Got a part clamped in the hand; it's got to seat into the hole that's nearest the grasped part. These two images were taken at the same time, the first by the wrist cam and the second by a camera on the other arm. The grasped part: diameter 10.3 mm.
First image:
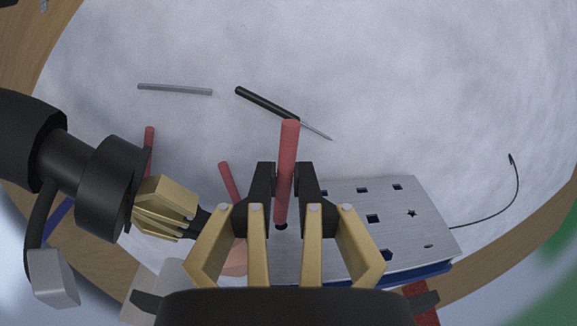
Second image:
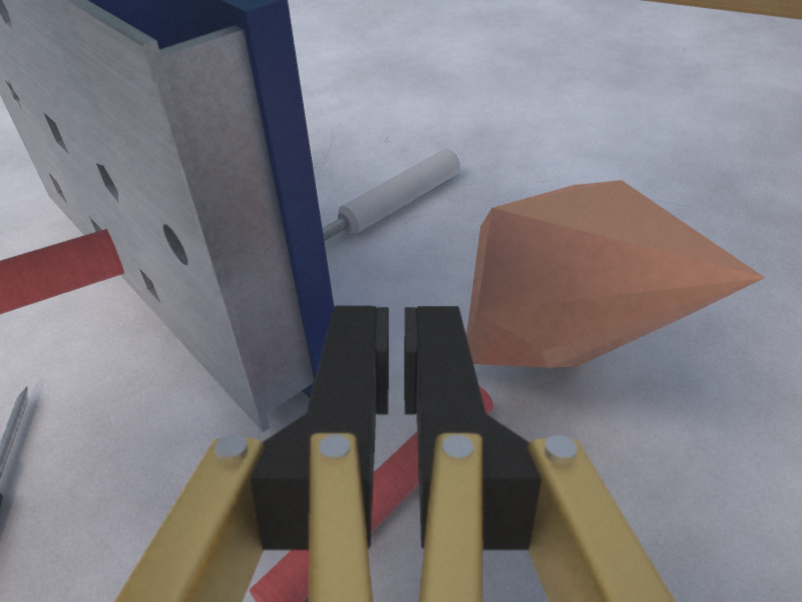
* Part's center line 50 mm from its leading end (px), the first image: (286, 165)
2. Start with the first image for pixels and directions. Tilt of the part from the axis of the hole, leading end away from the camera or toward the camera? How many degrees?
Away, 4°
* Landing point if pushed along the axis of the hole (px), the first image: (281, 230)
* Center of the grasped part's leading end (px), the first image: (279, 219)
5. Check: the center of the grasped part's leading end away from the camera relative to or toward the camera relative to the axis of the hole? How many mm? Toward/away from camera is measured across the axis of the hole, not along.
Toward, 5.2 mm
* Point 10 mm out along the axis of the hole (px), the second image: (134, 264)
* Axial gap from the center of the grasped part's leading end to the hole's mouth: 12.7 mm
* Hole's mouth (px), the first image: (281, 225)
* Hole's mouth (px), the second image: (175, 244)
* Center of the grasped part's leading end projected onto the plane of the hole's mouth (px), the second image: (168, 226)
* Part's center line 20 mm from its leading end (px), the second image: (15, 282)
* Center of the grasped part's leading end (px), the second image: (115, 251)
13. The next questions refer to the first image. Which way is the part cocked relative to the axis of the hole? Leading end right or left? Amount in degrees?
Left, 9°
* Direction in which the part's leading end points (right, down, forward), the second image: [0.85, -0.35, 0.40]
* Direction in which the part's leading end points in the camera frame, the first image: [-0.10, 0.81, 0.57]
